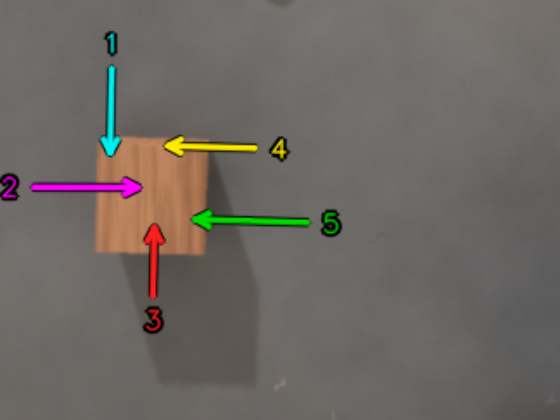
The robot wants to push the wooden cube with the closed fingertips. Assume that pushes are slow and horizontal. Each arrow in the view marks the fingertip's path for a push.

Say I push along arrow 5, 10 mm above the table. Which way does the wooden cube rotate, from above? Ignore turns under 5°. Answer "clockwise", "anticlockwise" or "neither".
clockwise

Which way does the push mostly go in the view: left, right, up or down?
left
